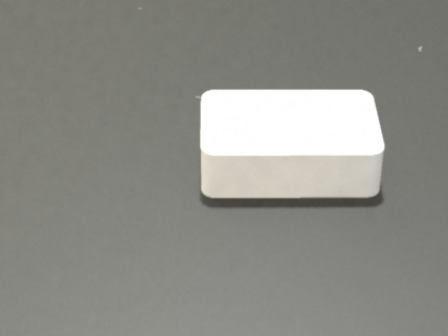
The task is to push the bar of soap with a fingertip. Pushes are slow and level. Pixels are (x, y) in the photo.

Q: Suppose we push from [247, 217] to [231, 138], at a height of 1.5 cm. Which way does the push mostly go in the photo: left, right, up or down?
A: up

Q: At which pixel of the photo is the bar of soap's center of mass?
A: [289, 142]

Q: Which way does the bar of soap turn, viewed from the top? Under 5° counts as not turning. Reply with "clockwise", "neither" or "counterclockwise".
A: clockwise
